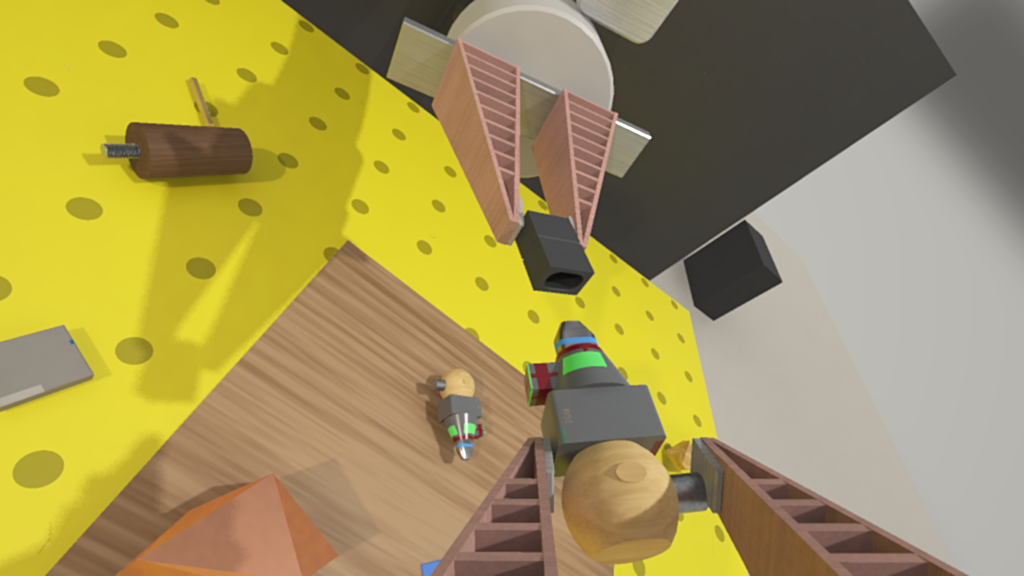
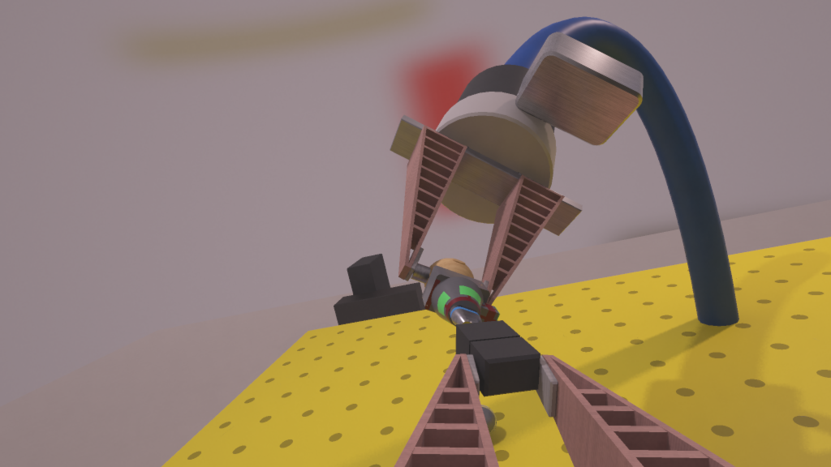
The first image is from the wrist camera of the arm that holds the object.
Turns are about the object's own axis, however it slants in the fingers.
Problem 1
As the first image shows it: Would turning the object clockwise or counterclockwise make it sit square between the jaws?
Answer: counterclockwise
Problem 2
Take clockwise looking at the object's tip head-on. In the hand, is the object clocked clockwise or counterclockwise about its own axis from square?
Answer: counterclockwise
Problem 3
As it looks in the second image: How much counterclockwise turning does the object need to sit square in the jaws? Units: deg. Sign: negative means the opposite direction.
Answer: -6
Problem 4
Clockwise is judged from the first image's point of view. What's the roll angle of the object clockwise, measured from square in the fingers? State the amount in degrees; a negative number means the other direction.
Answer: +6
